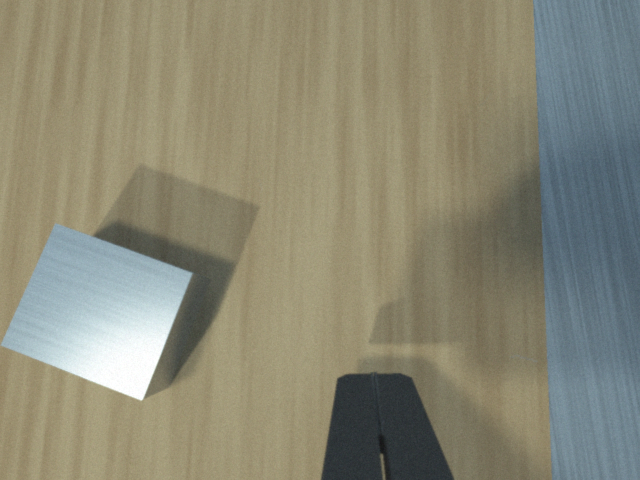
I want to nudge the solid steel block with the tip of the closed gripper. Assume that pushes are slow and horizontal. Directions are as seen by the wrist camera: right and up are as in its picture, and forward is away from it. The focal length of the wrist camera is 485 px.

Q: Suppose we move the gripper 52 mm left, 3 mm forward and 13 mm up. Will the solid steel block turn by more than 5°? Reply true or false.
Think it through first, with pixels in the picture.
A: The push goes from [373, 381] to [144, 319].
In the picture, it goes mostly left.
The center of mass is at [114, 309]. Projected to the push's height, it's at [109, 309].
The push's line passes through the center of mass.
Pushing left, through the center of mass, slides it with almost no turn.
Answer: false
